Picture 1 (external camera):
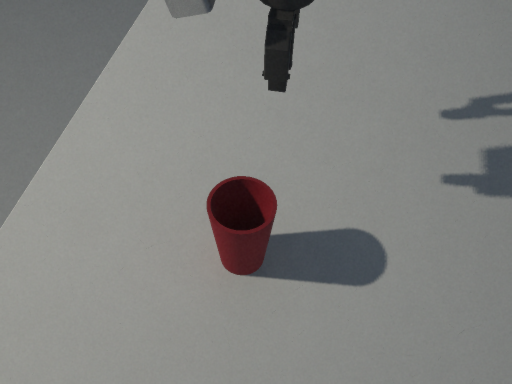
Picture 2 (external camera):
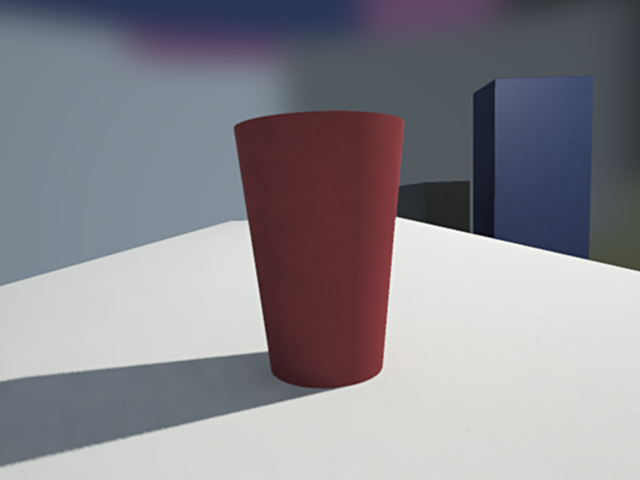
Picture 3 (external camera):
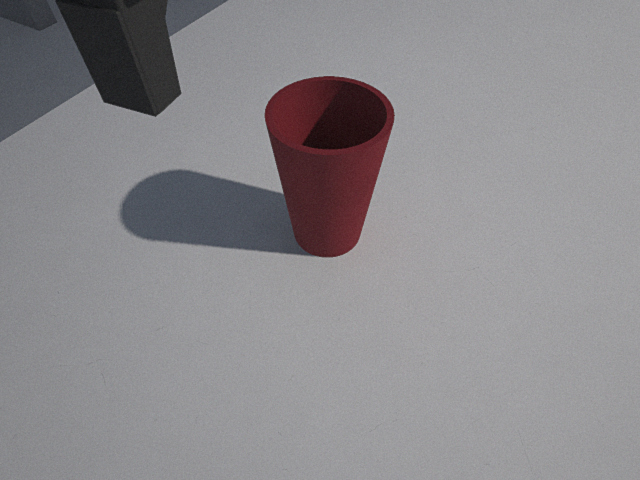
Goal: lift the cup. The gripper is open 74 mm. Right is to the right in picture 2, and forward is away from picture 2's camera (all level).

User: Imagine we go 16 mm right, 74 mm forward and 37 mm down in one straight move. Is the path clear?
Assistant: Yes.
